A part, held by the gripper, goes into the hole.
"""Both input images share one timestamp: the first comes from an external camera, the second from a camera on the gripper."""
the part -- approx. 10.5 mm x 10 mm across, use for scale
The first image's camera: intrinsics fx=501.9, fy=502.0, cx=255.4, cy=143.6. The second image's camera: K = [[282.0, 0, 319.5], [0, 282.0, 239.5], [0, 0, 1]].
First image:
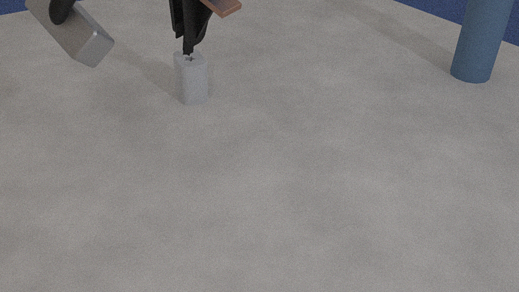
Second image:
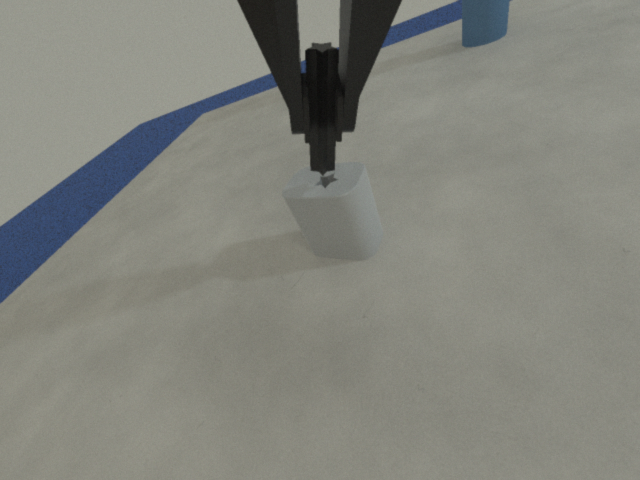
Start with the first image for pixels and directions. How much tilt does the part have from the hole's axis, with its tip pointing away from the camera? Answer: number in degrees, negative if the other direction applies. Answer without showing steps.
20
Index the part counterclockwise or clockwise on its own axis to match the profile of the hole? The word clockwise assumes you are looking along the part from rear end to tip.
clockwise
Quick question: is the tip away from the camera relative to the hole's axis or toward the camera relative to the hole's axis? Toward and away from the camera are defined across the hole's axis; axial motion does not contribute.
toward
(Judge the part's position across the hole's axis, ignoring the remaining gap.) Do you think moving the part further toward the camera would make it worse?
Yes
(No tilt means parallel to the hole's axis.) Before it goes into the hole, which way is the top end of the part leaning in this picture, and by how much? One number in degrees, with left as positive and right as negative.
-5°
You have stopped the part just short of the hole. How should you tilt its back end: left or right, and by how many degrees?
Left, 5°
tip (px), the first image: (187, 52)
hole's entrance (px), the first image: (189, 58)
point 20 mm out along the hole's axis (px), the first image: (188, 39)
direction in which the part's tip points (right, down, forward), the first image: [-0.16, 0.57, 0.80]
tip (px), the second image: (322, 168)
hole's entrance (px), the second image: (326, 180)
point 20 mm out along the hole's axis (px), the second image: (310, 140)
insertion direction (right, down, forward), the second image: [0.34, 0.69, 0.64]
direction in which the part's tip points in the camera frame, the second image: [0.01, 0.62, 0.78]
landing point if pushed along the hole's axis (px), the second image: (328, 183)
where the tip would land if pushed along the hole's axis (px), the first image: (187, 59)
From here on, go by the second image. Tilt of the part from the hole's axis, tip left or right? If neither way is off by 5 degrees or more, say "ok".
left
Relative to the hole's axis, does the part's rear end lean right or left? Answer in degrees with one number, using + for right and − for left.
17
